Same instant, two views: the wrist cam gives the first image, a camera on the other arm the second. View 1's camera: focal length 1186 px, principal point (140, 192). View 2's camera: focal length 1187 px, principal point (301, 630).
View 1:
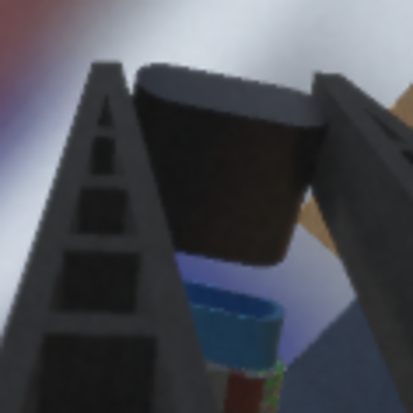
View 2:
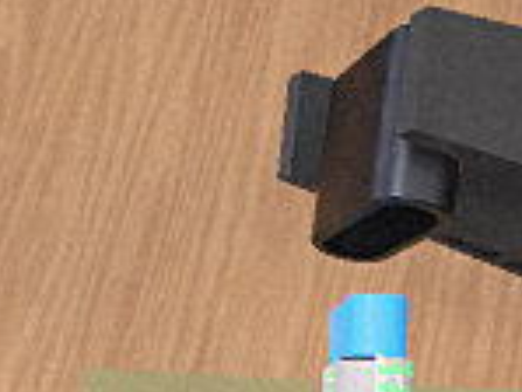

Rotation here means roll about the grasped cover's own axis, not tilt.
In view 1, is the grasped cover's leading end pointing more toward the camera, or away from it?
Away
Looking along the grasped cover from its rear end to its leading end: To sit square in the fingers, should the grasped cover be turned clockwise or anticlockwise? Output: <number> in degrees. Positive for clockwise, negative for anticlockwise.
-5
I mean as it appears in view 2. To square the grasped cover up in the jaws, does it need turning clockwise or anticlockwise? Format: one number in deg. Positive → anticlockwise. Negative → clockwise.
-5
